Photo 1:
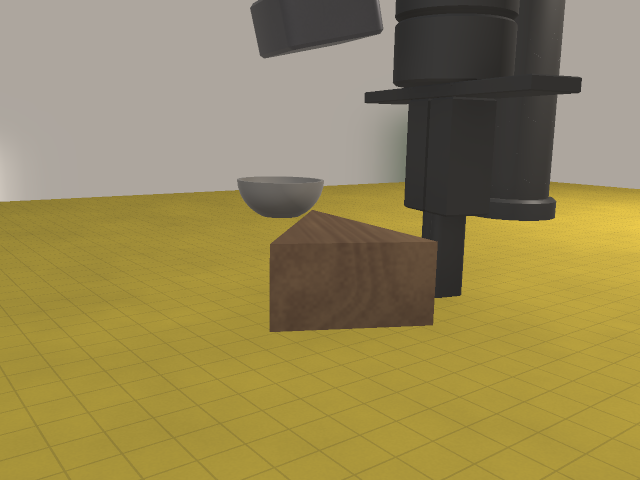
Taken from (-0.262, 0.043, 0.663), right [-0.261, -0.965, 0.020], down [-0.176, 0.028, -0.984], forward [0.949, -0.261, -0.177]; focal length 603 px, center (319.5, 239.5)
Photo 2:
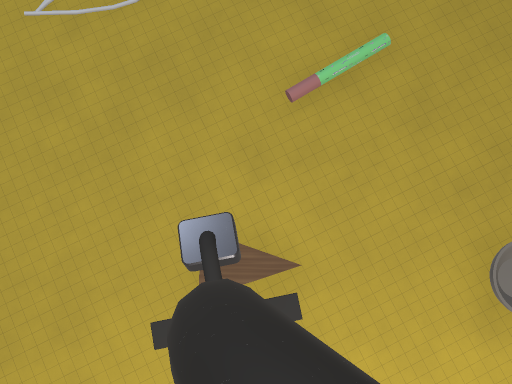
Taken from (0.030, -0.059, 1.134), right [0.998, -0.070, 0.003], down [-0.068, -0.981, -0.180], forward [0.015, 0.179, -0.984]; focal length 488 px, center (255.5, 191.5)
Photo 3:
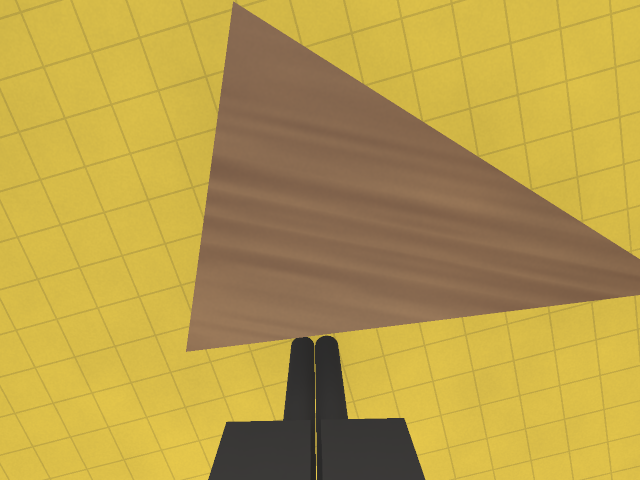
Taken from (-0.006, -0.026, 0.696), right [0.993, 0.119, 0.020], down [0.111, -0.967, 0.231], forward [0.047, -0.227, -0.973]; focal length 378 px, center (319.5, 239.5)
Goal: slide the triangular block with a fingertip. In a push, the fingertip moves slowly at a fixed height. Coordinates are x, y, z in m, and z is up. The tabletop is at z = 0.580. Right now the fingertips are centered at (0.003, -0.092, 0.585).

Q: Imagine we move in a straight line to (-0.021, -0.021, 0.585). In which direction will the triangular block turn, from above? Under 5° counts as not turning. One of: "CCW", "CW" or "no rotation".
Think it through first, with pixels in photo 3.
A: The push goes from (314, 361) to (259, 123).
In photo 3, it goes mostly up.
The center of mass is at (364, 213). Projected to the push's height, it's at (358, 206).
The push's line passes left of the center of mass.
Pushing up, left of the center of mass, turns it clockwise.
Answer: CW
